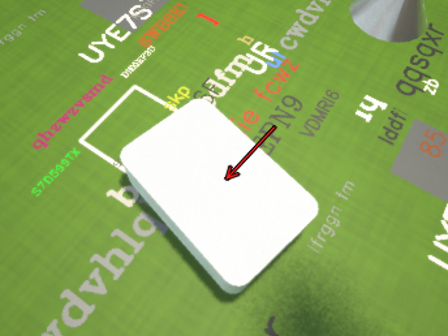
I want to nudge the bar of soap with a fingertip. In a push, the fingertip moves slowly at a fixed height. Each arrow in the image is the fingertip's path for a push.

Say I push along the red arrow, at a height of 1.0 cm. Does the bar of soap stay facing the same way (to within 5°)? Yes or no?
Yes
